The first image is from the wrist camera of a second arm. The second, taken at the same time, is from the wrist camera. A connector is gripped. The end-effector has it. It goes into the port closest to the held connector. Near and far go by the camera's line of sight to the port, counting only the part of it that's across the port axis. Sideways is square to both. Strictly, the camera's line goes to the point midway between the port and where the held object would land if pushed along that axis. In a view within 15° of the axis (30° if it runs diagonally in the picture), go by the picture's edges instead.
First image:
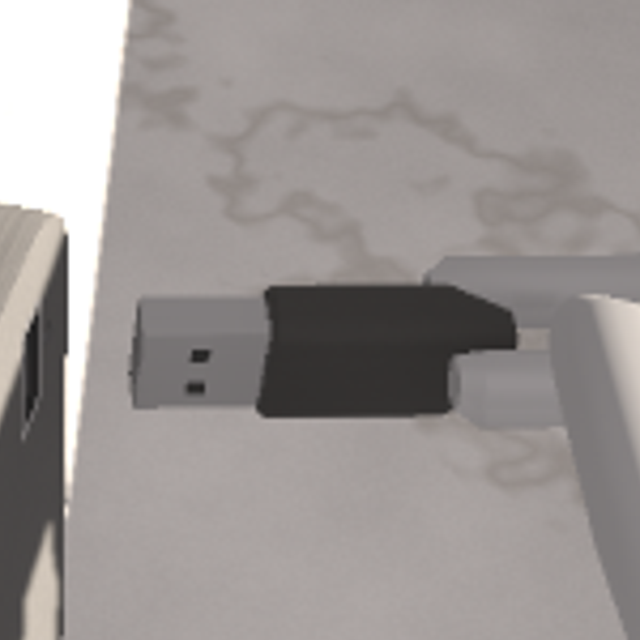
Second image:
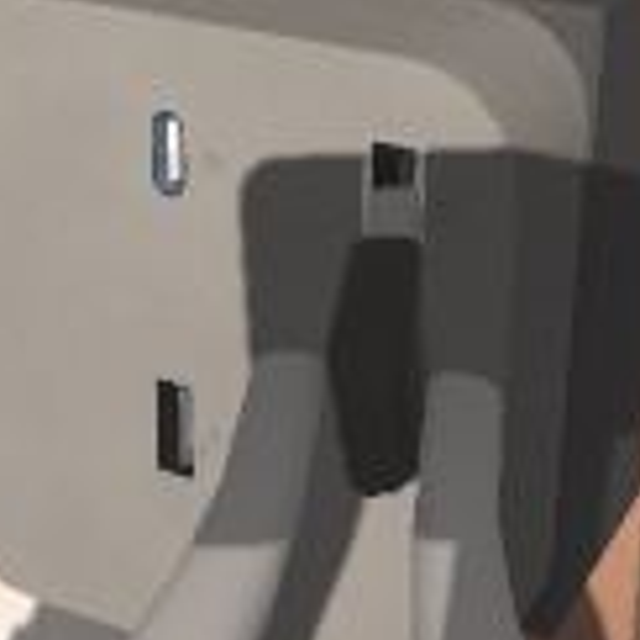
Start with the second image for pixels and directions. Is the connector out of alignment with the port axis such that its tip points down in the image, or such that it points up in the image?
Up
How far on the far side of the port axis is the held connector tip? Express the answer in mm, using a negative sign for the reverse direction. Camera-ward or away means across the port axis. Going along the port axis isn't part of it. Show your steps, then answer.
The second image: tip at (401, 243), port at (393, 201)
The first image: tip at (135, 353), port at (30, 368)
Let g be the gap along the axis, d the offset away from the second image's camera, and s the offset downward in the second image
s ≈ 3.7 mm
In the second image it looks 2.0 mm out along the axis: 0.54 g + 0.84 d - 0.02 s = 2.0
In the first image it looks 9.4 mm out along the axis: 0.98 g + 0.02 d + 0.2 s = 9.4
Solving: g = 8.9 mm, d = -3.3 mm
Answer: -3.3
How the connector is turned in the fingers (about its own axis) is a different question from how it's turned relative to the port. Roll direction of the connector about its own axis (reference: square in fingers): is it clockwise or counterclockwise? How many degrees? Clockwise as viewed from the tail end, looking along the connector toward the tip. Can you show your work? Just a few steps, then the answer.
Across its tip, its midline runs from (378, 245) to (425, 241)
Square in the fingers, that would run from (378, 240) to (425, 246)
So it's rolled about 14° counterclockwise
Answer: Counterclockwise, 14 degrees
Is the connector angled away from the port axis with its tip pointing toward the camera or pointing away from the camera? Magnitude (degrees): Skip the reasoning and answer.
Away, 12 degrees
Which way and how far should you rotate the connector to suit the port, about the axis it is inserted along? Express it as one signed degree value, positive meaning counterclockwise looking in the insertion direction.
-9°
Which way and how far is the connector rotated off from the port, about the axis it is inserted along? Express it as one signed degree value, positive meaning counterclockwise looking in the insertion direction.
+9°
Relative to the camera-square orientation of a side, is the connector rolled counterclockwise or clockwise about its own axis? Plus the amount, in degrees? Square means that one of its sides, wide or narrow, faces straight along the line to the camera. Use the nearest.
Counterclockwise, 15 degrees
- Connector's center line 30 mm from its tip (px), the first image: (451, 350)
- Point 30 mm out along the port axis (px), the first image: (348, 437)
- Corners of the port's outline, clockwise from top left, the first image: (37, 304), (37, 398), (23, 431), (23, 338)
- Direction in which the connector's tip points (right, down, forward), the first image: [-1.00, 0.01, 0.00]
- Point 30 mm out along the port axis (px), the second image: (252, 324)
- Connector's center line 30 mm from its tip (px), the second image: (377, 413)
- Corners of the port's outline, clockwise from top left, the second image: (373, 140), (416, 148), (412, 260), (370, 251)
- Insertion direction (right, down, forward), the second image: [0.44, -0.37, 0.82]
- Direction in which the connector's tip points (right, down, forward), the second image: [0.11, -0.45, 0.88]
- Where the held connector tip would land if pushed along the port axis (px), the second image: (437, 210)
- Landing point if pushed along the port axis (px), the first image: (45, 334)
